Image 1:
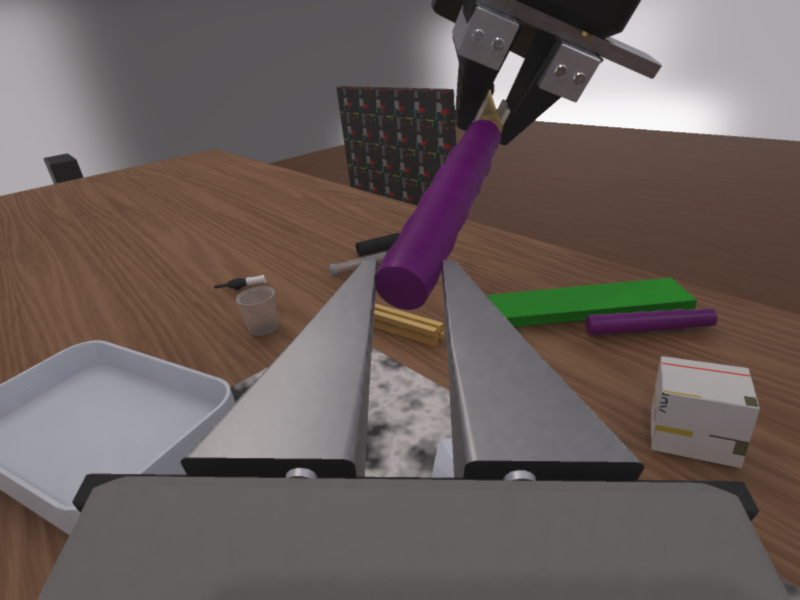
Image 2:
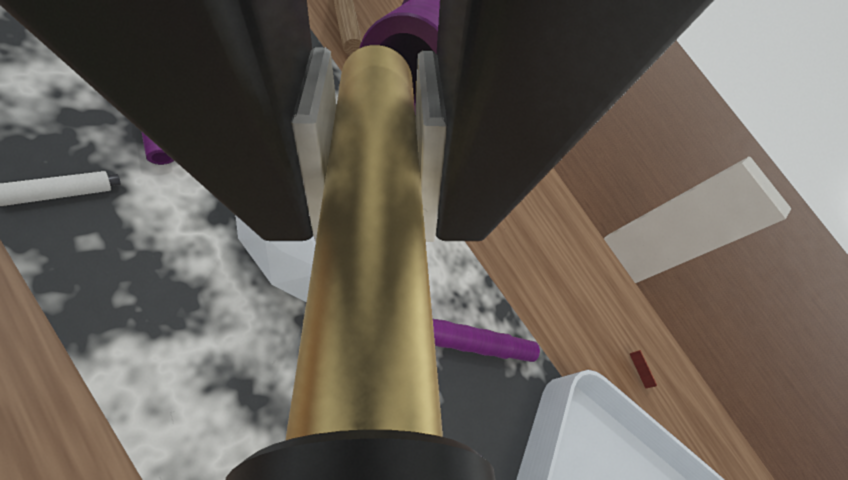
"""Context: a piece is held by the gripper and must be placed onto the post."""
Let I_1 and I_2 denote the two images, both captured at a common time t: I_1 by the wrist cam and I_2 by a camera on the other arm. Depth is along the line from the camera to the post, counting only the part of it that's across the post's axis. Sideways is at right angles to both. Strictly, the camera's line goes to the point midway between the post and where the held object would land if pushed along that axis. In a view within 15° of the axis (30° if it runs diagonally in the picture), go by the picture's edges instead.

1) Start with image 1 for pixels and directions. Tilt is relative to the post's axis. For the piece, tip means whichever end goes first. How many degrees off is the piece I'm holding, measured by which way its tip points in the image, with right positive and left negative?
19°
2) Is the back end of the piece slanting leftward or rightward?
It slants leftward.
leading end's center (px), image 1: (483, 136)
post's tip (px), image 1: (491, 129)
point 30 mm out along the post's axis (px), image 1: (501, 162)
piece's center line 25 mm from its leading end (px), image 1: (467, 164)
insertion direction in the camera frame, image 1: [0.02, -0.66, 0.75]
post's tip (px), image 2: (376, 80)
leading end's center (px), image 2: (405, 69)
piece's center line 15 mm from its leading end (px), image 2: (430, 43)
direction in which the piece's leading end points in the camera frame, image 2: [-0.24, 0.59, -0.77]
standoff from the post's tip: 6.8 mm
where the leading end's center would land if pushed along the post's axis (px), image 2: (407, 93)
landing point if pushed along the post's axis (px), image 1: (481, 129)
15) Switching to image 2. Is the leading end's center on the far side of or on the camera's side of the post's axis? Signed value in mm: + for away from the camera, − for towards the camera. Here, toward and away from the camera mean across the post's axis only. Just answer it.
+1.7
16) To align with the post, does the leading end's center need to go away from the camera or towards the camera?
towards
